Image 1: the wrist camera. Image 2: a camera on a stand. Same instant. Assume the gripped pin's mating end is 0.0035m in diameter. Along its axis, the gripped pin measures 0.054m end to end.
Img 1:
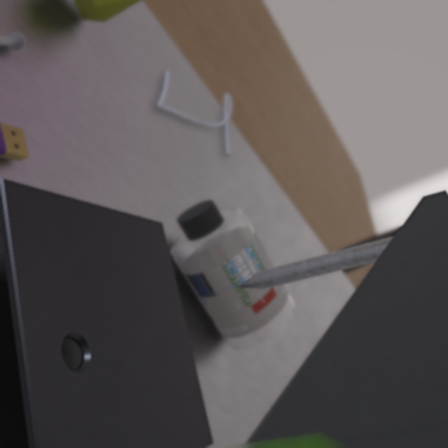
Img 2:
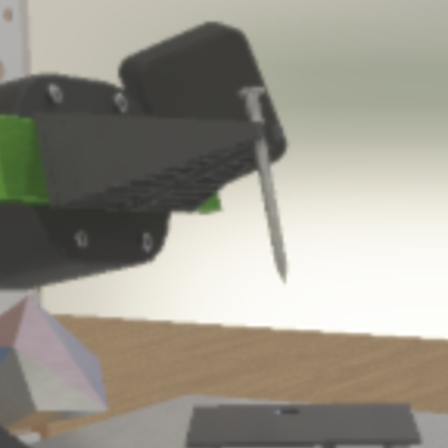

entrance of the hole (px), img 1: (76, 352)
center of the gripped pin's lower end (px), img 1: (239, 285)
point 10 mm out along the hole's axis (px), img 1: (121, 333)
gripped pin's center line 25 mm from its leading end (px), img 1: (358, 255)
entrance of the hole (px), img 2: (286, 411)
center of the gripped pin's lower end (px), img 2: (285, 285)
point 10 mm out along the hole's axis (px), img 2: (286, 376)
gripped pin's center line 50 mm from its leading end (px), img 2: (252, 103)
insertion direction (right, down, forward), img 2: [-0.01, 0.97, 0.23]
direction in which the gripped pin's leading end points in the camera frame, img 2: [0.17, 0.98, 0.05]
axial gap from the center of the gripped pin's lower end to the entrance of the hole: 35 mm
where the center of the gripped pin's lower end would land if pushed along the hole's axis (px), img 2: (287, 411)
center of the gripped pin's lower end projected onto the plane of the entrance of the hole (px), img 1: (76, 351)
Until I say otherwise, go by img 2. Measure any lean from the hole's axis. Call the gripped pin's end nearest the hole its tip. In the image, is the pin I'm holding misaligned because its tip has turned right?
Yes
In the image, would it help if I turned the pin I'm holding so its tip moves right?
No
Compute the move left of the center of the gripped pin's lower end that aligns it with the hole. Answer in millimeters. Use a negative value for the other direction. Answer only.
0
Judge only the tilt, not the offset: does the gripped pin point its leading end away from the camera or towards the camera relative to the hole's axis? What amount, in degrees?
towards, 11 degrees
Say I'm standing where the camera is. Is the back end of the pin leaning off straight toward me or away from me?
Away
